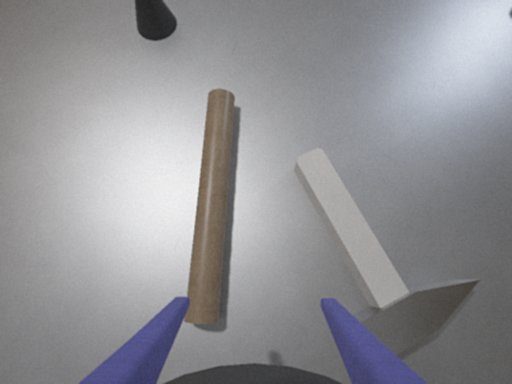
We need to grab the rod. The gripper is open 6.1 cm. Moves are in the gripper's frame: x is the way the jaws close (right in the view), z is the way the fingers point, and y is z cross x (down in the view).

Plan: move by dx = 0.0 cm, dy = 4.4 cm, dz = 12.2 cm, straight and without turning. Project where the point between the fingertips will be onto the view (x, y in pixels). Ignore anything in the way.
(255, 290)

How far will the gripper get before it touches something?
About 10.4 cm

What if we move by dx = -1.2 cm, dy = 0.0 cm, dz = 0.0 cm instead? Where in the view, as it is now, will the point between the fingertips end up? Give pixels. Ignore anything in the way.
(228, 302)

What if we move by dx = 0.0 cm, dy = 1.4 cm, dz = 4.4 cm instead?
(255, 292)
